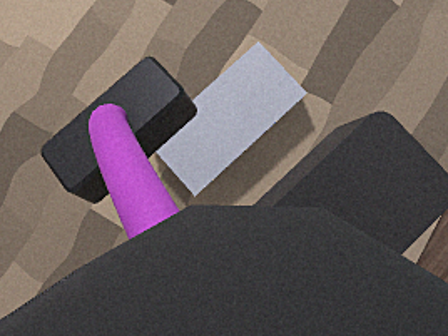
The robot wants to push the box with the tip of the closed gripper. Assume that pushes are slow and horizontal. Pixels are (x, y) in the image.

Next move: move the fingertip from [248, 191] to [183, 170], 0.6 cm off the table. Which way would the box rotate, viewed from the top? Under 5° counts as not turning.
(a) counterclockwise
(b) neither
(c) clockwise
c
